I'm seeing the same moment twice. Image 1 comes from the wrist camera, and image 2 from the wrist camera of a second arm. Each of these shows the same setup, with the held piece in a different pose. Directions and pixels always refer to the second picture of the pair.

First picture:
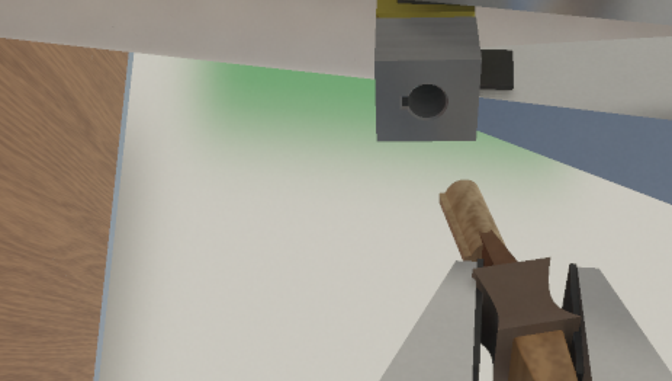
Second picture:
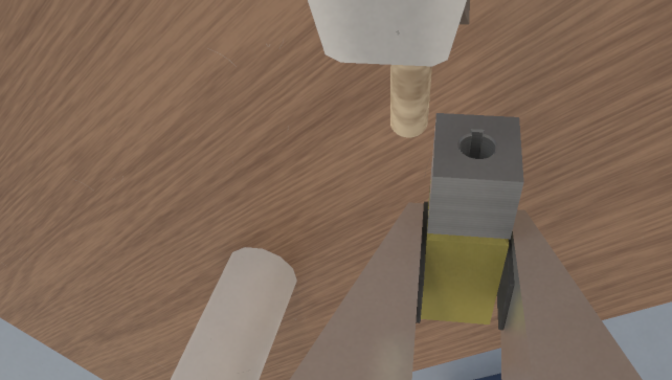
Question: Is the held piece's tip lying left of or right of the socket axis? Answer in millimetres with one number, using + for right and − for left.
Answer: -10.7
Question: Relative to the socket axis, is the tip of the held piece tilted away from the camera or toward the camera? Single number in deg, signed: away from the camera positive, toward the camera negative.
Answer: +12
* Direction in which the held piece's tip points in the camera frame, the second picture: [0.05, 0.46, 0.88]

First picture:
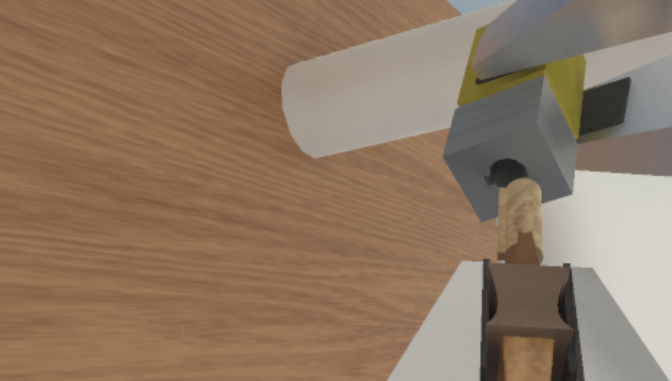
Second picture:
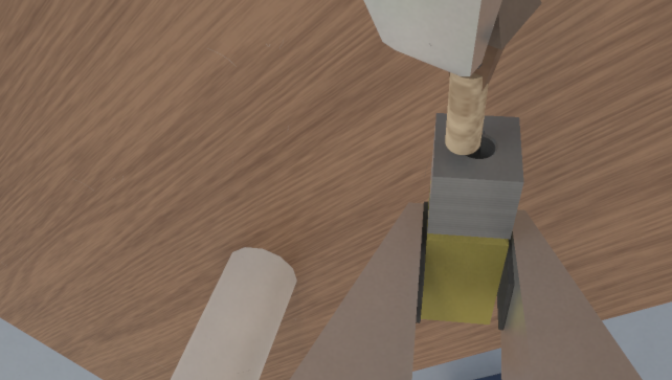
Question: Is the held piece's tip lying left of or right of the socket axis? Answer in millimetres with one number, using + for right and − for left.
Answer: -2.4
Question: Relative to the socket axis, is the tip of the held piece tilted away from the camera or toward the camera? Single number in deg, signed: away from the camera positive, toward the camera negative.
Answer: +6
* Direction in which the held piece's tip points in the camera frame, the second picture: [0.06, 0.56, 0.82]
